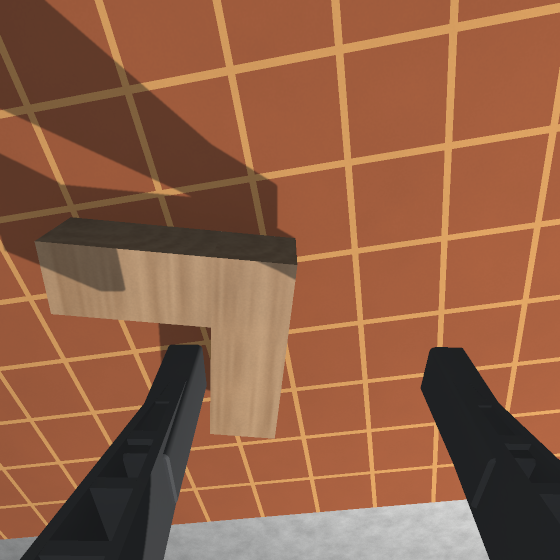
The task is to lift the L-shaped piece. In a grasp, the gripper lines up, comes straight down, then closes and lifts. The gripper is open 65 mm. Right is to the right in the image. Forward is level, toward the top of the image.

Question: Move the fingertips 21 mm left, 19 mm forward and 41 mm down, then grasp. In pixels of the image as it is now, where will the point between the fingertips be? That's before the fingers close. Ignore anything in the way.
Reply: (253, 250)

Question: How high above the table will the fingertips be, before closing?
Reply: 11 mm

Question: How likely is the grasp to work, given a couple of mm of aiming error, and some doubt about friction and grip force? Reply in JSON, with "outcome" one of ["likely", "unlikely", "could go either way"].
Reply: {"outcome": "unlikely"}
